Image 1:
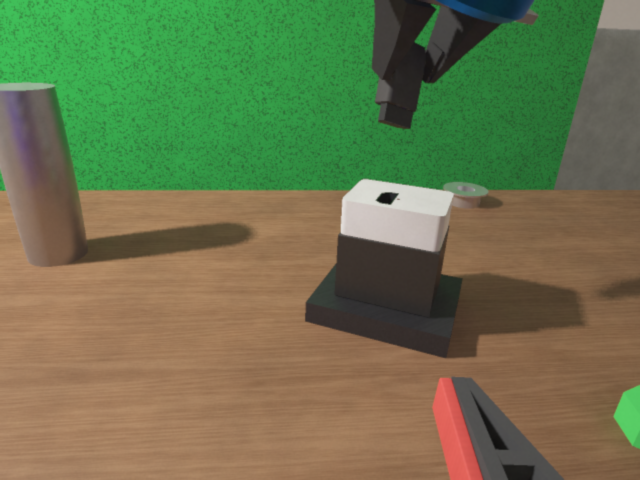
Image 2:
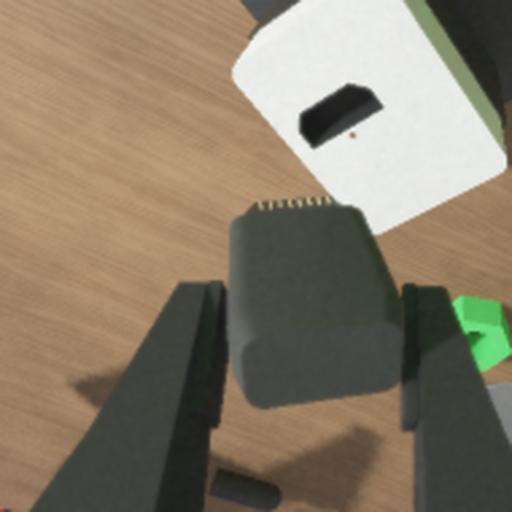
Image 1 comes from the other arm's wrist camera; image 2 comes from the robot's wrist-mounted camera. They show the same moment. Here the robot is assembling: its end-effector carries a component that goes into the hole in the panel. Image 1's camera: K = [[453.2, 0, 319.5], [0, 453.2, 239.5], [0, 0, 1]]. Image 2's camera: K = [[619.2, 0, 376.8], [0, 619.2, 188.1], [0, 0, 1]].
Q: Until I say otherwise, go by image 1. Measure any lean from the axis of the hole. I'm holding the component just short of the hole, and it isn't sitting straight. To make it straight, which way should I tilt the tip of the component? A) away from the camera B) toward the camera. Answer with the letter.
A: A
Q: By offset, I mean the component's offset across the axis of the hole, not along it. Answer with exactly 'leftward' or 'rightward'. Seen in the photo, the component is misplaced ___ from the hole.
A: leftward
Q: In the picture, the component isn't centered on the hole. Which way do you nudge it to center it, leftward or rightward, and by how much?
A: Rightward, 1 mm
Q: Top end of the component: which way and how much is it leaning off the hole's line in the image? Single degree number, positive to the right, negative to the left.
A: 5°
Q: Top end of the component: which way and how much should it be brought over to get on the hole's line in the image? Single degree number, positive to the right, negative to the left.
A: -5°
